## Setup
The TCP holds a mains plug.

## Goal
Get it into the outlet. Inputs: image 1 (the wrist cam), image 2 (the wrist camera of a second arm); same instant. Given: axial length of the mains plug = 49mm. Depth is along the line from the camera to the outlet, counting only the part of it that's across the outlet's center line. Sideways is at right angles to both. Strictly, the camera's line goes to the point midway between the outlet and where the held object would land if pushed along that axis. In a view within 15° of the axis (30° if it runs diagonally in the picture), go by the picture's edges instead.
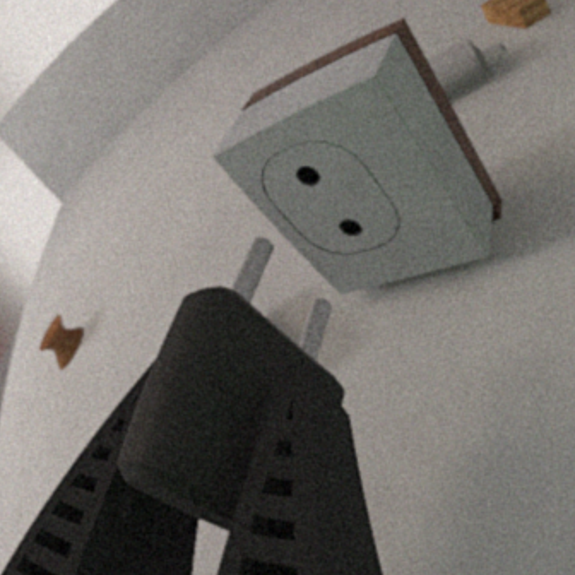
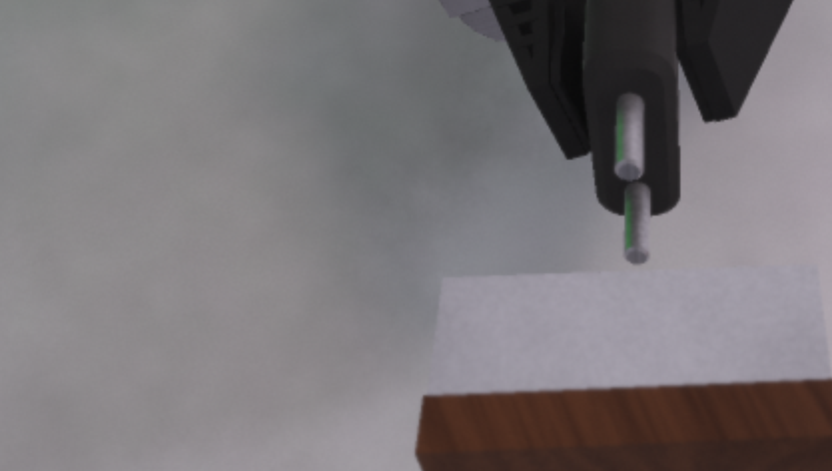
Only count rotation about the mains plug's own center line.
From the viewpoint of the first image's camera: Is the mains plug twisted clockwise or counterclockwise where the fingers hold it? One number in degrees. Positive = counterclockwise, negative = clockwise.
17.3
